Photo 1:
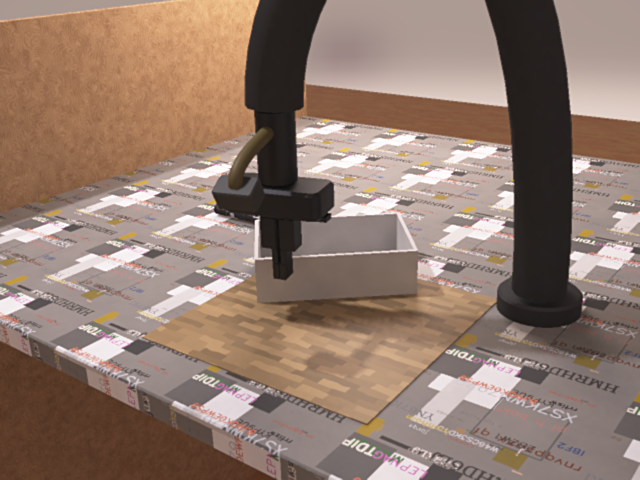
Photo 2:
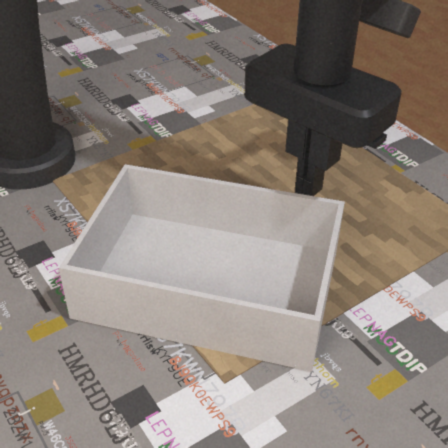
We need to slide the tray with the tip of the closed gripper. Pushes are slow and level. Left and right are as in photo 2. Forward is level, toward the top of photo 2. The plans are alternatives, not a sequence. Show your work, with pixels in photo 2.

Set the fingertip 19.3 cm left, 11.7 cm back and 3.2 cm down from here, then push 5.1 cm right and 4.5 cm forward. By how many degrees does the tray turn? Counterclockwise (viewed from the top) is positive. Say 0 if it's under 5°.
Center of mass: (210, 266)
Path: (52, 324) to (130, 279)
Looking along the push, its line passes 3.6 cm left of the center of mass.
Pushing on the left turns it clockwise.
Answer: -15

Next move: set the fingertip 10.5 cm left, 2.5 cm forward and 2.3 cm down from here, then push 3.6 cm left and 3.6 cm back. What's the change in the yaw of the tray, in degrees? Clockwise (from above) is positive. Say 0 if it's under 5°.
Center of mass: (210, 266)
Path: (183, 192) to (137, 219)
Looking along the push, its line passes 8.2 cm right of the center of mass.
Pushing on the right turns it counterclockwise.
Answer: -22

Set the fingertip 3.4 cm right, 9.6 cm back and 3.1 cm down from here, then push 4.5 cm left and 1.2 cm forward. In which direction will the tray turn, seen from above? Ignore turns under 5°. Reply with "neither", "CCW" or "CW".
Center of mass: (210, 266)
Path: (362, 303) to (300, 291)
The line of the push goes through the center of mass.
That leaves almost no lever to turn it.
Answer: neither

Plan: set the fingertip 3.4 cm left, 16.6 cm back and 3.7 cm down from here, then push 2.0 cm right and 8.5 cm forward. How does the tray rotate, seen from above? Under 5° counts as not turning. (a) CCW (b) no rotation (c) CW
Center of mass: (210, 266)
Path: (275, 387) to (294, 294)
Looking along the push, its line passes 6.7 cm right of the center of mass.
Pushing on the right turns it counterclockwise.
Answer: a
